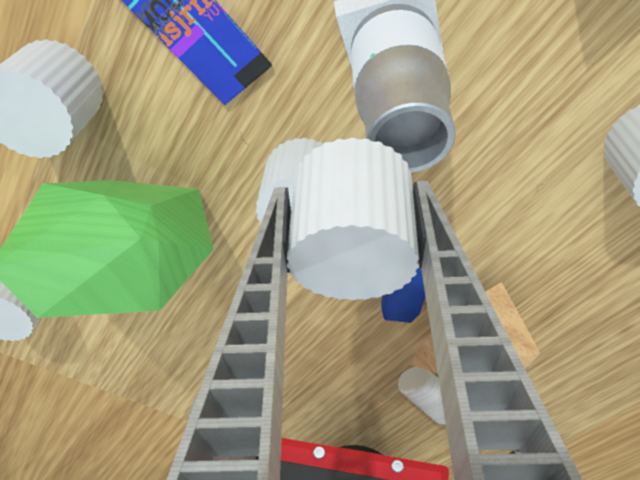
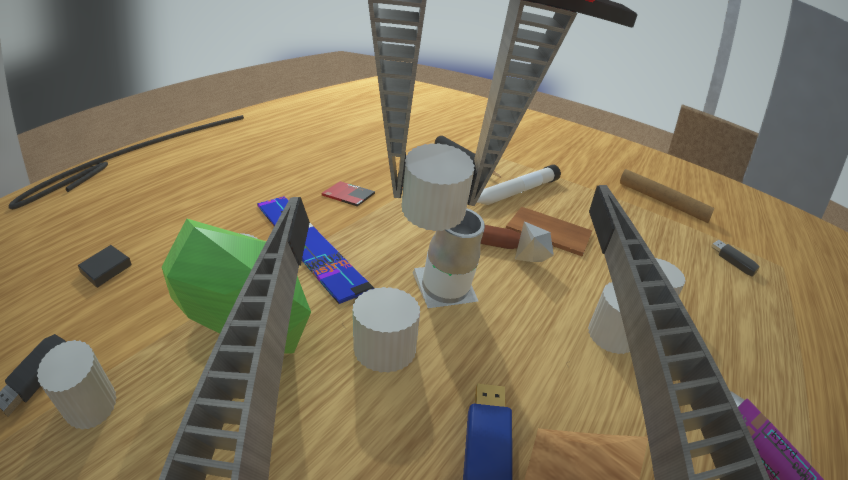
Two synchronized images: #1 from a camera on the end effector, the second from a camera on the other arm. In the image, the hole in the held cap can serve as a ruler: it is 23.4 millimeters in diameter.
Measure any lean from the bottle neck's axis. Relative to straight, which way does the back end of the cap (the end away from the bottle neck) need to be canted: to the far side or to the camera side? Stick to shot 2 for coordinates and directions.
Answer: Far side
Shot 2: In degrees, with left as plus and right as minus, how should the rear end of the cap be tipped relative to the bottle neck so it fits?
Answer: -2.1°
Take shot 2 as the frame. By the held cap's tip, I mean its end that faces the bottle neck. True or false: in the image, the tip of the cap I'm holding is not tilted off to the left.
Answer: True
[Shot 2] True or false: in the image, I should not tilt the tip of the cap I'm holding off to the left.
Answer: False
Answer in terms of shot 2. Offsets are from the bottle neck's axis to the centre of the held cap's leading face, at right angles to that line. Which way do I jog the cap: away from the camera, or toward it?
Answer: away
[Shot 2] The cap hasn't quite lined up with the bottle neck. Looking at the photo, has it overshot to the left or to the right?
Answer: It has overshot to the left.
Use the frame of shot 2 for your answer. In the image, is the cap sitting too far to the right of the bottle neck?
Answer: No
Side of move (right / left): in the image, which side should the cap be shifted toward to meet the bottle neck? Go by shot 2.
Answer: Right
